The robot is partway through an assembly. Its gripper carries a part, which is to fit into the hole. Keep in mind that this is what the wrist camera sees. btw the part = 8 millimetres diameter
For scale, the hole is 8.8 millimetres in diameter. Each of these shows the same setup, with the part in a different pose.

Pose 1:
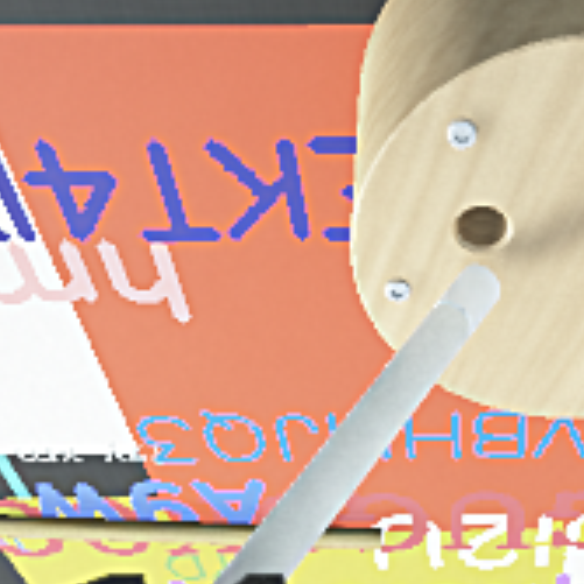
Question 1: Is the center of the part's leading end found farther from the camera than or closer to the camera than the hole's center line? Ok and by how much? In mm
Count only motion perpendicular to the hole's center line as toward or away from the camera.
Farther, 8.0 mm
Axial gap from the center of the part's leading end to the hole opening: 3.9 mm

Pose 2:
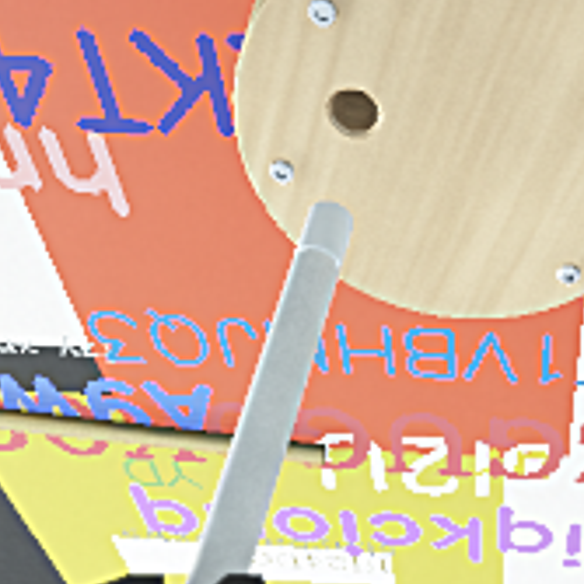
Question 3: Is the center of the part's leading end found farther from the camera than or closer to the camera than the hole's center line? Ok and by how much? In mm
Farther, 1.8 mm
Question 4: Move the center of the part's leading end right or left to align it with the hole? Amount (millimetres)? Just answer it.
Right, 0.3 mm
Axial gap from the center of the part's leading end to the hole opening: 25.6 mm

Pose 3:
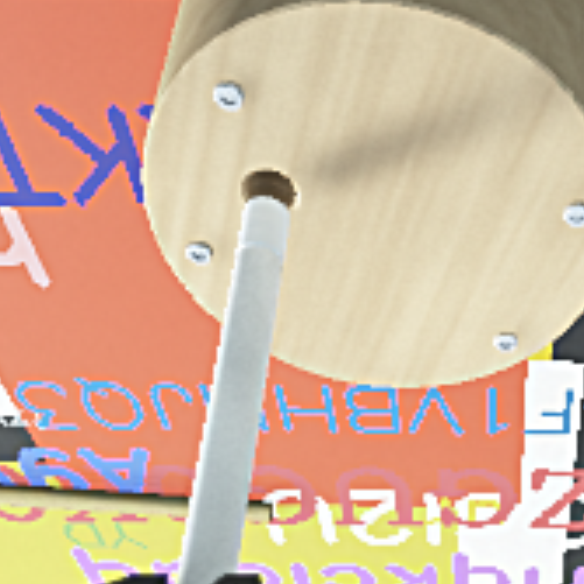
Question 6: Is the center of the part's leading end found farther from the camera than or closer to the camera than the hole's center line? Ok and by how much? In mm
0.0 mm
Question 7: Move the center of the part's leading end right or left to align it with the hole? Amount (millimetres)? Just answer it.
0.0 mm
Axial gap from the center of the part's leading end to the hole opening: 4.5 mm

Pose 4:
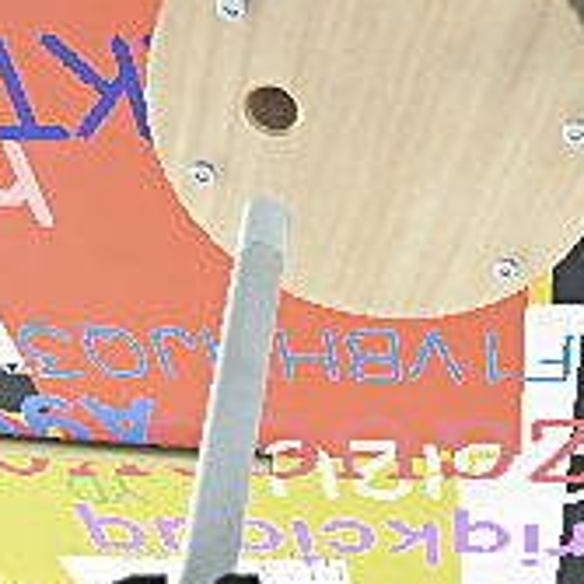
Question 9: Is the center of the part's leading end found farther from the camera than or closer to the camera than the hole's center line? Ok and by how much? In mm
Farther, 5.3 mm
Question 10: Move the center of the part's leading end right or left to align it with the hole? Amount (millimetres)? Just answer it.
Left, 2.1 mm
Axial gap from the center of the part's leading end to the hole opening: 19.5 mm

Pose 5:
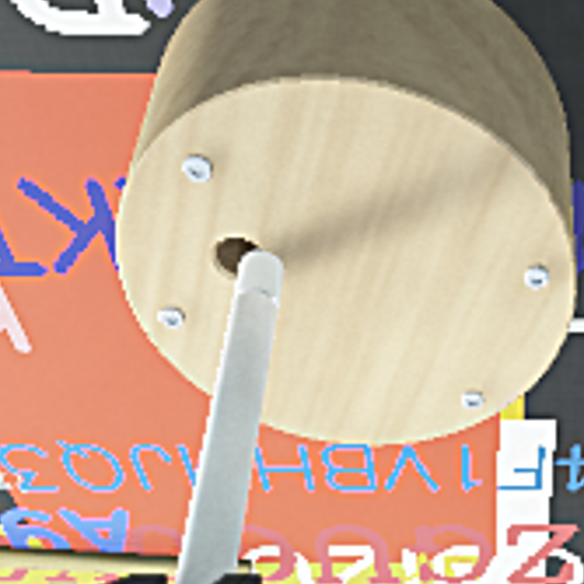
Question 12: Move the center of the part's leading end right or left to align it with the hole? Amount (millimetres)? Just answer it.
Left, 4.1 mm
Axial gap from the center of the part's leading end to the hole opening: 0.4 mm

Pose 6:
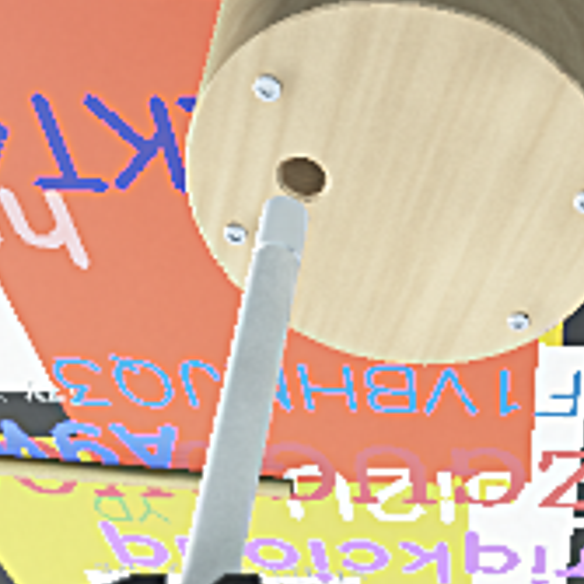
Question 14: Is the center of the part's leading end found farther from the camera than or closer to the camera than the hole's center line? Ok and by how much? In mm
Closer, 9.4 mm
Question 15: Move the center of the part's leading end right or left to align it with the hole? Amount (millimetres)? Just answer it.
Right, 1.9 mm
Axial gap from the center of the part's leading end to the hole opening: 20.1 mm

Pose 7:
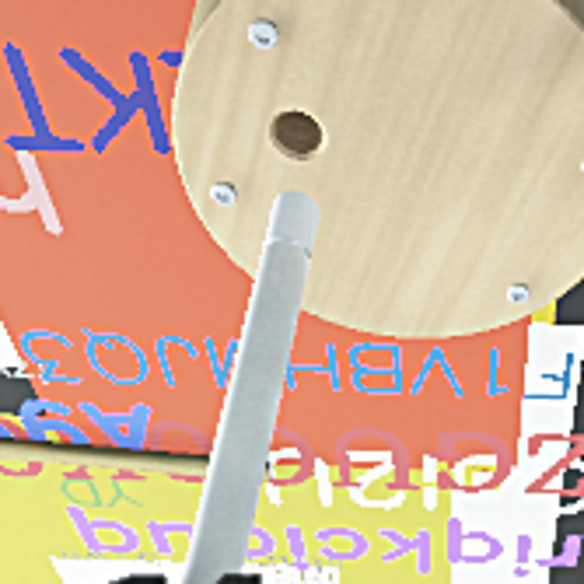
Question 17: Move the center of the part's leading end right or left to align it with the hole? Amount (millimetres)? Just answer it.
Left, 1.8 mm
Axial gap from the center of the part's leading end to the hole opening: 18.2 mm

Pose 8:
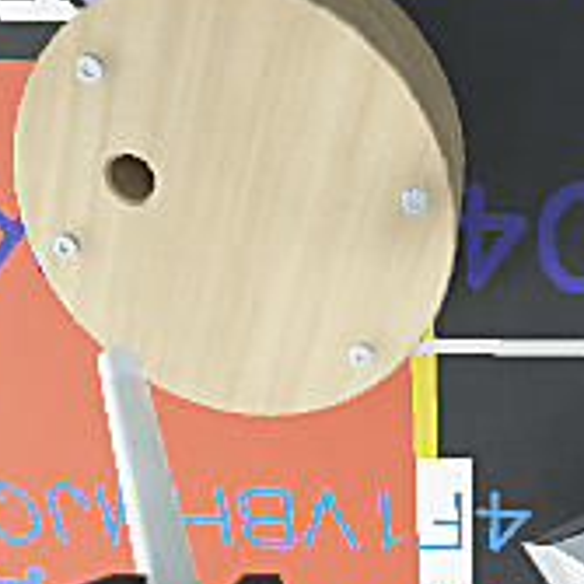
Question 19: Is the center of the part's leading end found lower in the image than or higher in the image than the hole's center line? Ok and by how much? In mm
Lower, 27.3 mm
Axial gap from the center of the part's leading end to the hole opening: 22.3 mm
